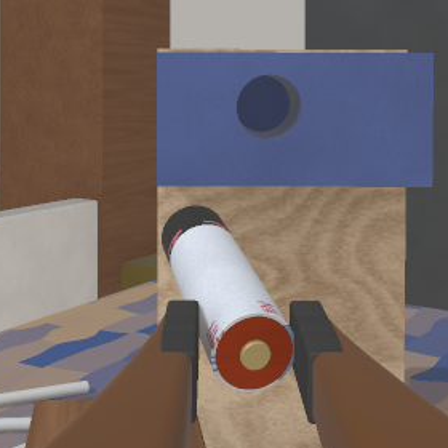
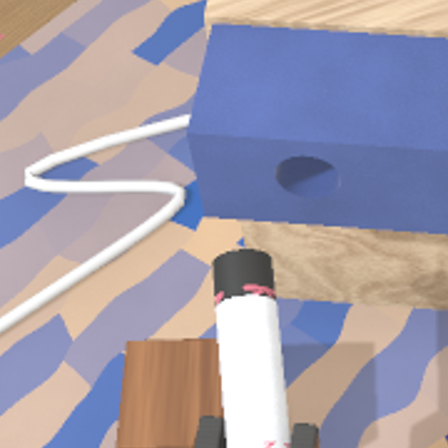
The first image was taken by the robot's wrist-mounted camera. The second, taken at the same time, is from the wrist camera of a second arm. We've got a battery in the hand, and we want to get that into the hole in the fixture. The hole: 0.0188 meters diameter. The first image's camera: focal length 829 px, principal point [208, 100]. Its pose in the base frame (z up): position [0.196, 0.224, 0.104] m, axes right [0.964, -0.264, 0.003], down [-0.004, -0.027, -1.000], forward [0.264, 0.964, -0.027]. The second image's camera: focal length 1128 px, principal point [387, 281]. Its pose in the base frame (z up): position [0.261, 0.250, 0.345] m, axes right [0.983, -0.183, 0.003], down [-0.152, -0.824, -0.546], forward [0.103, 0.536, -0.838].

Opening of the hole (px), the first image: [269, 107]
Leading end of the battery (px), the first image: [193, 235]
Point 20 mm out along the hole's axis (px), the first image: [274, 110]
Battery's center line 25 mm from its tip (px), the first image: [212, 272]
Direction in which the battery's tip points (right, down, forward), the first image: [-0.21, -0.22, 0.95]
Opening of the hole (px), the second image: [307, 177]
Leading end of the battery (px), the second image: [242, 260]
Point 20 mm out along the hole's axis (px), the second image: [298, 235]
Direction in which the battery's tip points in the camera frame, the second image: [-0.13, -0.92, 0.37]
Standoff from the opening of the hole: 6 mm
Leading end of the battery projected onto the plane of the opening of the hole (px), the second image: [245, 245]
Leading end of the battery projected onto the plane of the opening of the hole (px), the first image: [193, 232]
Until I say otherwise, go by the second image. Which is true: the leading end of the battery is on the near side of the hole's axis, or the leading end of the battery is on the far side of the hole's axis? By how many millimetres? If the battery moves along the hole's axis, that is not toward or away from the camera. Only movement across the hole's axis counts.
39 mm to the far side
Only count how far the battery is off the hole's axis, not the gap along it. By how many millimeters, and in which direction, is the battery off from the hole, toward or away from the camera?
39 mm away from the camera
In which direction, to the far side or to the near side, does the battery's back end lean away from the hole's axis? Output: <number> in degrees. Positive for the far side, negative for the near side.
9
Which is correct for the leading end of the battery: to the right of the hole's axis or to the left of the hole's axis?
Left
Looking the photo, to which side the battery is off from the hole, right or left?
Left
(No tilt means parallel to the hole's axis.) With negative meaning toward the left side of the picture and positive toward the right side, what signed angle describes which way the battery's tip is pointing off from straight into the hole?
-14°
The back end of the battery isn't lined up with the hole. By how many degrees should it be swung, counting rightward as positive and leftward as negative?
-14°
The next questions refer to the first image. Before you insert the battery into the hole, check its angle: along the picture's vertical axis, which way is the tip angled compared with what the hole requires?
Up
